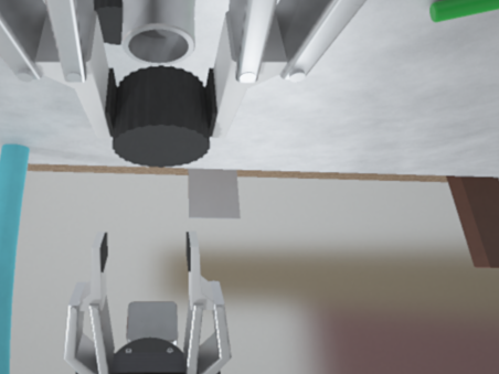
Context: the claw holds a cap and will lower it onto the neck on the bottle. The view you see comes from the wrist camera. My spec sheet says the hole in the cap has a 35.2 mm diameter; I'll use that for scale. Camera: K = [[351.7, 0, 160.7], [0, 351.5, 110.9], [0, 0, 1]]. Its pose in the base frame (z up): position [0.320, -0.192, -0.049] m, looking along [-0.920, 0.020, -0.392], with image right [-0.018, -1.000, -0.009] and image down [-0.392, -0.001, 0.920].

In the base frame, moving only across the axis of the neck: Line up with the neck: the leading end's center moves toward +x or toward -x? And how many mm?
2.2 mm +x
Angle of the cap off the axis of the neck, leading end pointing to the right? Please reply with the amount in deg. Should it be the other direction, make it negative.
0
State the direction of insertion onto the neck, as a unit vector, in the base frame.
[0.00, 0.00, -1.00]
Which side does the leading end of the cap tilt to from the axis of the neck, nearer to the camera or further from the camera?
Further
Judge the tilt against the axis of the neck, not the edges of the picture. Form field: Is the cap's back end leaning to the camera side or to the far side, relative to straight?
The back end leans 9° to the camera side.
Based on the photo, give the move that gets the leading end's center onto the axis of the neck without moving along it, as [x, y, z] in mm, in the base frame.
[2.2, 1.4, 0.0]
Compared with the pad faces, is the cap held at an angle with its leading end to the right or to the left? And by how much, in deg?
0°
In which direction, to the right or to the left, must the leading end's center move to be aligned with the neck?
Left
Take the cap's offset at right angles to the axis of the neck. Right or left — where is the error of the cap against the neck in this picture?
Right
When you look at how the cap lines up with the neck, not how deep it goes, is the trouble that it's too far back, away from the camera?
Yes
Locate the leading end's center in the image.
(161, 93)
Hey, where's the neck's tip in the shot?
(158, 47)
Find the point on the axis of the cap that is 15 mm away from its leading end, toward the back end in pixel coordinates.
(161, 122)
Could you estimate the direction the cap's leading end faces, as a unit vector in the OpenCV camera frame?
[0.00, -0.85, 0.52]
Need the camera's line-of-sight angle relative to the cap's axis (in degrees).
55
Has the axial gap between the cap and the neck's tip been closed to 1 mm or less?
No
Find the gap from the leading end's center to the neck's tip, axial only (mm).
22.5
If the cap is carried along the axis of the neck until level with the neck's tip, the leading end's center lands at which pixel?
(161, 50)
